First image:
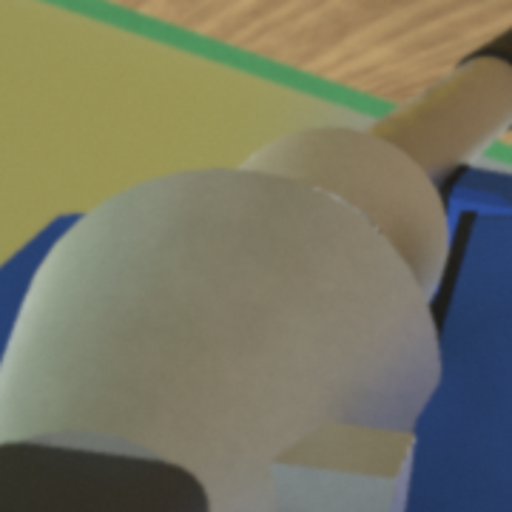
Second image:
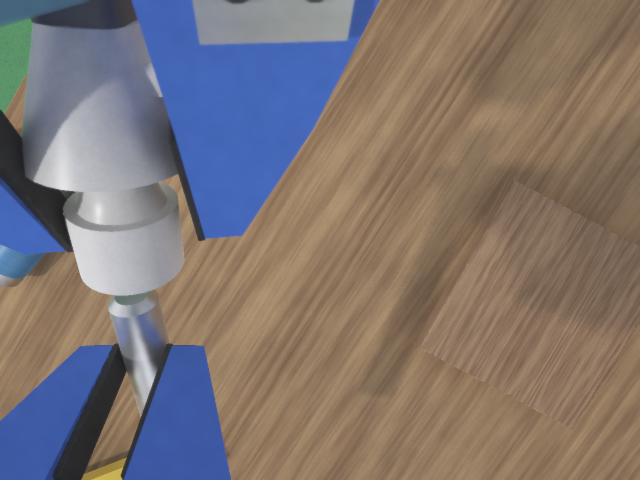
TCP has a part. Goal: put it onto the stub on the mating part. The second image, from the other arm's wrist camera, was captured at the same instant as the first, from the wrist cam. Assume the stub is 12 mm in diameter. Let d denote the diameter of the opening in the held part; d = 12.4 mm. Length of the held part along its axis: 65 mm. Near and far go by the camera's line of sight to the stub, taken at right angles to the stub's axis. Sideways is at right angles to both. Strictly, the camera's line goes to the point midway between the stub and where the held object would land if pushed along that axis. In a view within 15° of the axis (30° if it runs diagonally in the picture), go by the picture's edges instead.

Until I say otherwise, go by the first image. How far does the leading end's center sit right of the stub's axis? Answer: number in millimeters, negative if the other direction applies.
2.3
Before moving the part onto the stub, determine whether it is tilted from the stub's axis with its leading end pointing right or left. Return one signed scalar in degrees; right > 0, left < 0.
-4
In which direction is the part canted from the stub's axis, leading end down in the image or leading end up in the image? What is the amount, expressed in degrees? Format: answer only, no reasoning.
4° up
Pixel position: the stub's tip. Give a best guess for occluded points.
(343, 210)
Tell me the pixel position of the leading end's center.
(333, 236)
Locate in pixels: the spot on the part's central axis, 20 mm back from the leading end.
(265, 324)
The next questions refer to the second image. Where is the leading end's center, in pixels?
(134, 263)
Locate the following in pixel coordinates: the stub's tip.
(132, 294)
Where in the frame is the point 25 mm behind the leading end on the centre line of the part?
(116, 166)
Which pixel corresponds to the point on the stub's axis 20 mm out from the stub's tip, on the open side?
(113, 223)
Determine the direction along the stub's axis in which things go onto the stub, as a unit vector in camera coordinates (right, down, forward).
[0.00, 0.85, 0.52]
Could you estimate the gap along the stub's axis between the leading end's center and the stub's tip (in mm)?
9.0
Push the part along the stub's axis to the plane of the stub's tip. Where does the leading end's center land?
(141, 294)
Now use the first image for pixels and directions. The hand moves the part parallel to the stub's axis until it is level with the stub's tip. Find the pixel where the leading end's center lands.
(364, 211)
